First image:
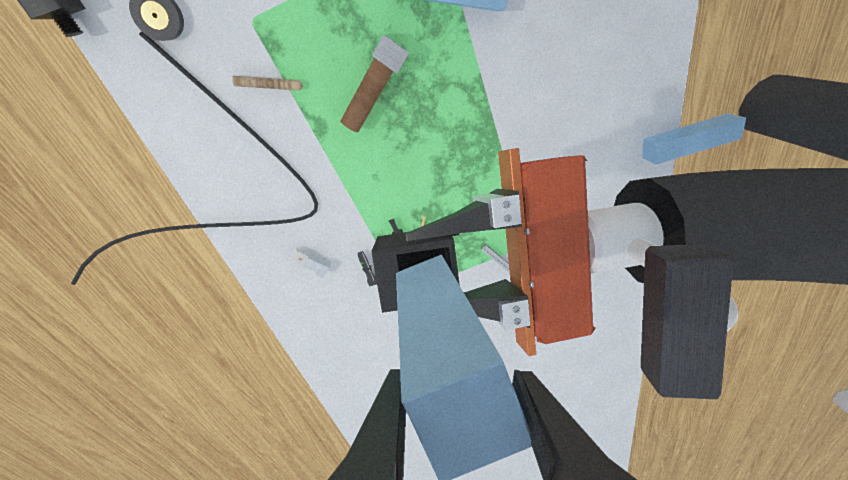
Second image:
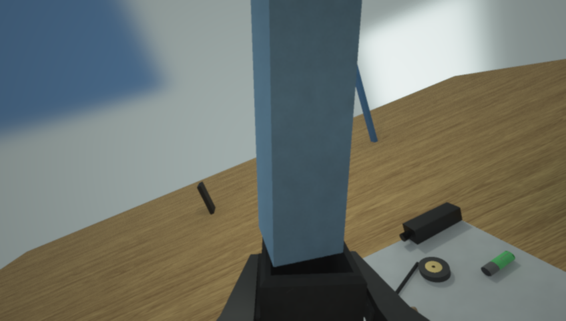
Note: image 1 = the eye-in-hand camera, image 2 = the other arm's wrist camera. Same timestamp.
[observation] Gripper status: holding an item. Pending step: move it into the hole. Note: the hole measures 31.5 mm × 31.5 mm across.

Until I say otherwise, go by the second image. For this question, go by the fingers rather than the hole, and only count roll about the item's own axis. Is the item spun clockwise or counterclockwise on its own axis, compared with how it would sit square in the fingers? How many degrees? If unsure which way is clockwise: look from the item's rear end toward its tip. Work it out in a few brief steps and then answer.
Across its tip, its midline runs from (266, 245) to (325, 234)
Square in the fingers, that would run from (266, 237) to (328, 241)
So it's rolled about 23° counterclockwise
So: 23° counterclockwise
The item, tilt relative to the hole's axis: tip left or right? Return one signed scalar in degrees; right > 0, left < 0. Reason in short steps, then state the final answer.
Tip at (297, 239)
50 mm back along its center line: (298, 124)
If it were straight, that would be at (299, 123)
The difference has a component of 0.5 px left
At about 2.63 px/mm, that's 0.5 / 2.63 = 0.2 mm
Its rear end leans asin(0.2 / 50) = 0° that way
So: 0
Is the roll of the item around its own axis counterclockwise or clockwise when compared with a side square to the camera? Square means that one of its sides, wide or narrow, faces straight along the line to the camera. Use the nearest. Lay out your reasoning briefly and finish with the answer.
Across its tip, its midline runs from (266, 245) to (325, 234)
Square to the camera, that would run from (266, 238) to (328, 240)
So it's rolled about 20° counterclockwise
So: Counterclockwise
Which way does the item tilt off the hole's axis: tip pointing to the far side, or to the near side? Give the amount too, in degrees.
2° to the far side
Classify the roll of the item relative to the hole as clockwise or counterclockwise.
Counterclockwise
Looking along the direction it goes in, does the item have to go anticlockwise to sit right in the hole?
No
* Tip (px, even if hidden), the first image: (427, 285)
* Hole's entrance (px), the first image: (426, 276)
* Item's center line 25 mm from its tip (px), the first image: (432, 300)
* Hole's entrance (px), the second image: (306, 248)
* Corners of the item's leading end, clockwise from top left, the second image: (260, 228), (313, 219), (340, 253), (274, 266)
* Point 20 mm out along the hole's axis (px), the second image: (307, 206)
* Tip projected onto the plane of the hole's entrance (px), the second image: (296, 249)
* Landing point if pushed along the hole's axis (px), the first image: (427, 282)
